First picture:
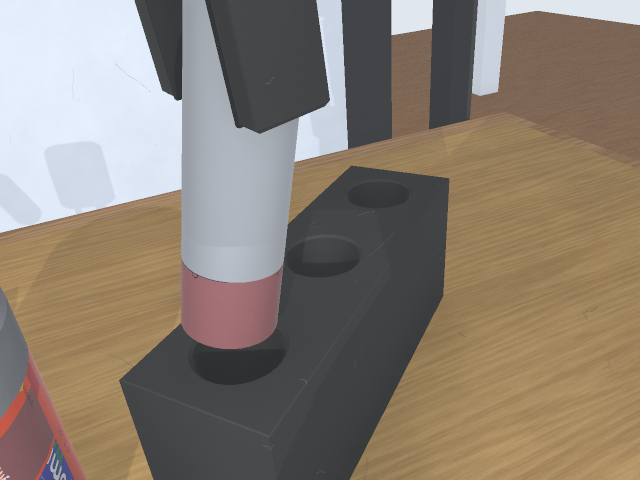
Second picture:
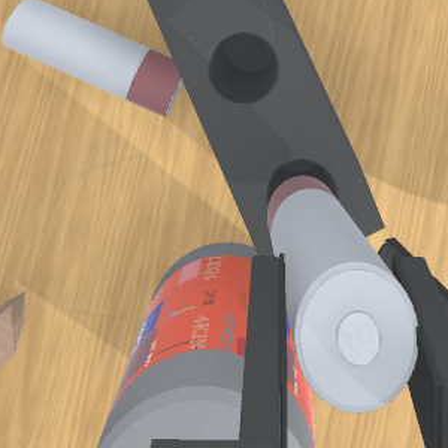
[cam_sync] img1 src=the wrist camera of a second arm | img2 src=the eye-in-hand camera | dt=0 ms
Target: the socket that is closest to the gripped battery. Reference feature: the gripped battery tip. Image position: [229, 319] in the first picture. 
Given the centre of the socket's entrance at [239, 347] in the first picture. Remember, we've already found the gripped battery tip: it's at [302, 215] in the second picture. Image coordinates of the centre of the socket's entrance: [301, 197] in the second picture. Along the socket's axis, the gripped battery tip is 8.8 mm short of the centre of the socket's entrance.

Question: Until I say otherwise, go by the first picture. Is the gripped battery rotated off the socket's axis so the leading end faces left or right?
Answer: Left
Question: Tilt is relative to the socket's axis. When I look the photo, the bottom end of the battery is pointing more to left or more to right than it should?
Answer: left
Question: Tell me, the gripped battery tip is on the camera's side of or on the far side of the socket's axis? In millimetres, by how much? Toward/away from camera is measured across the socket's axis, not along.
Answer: Camera's side, 0.4 mm
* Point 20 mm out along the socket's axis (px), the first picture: [225, 275]
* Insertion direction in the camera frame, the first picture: [0.07, 0.86, 0.51]
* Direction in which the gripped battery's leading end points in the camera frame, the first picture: [-0.12, 0.88, 0.47]
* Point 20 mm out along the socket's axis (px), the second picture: [304, 231]
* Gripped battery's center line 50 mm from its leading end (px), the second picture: [334, 285]
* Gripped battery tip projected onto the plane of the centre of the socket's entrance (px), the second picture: [301, 201]
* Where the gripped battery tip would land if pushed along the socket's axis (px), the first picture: [235, 349]
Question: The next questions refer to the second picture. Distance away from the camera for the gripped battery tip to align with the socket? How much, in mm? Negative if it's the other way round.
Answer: -1.0
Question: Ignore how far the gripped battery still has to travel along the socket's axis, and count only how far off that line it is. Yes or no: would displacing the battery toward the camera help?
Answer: Yes
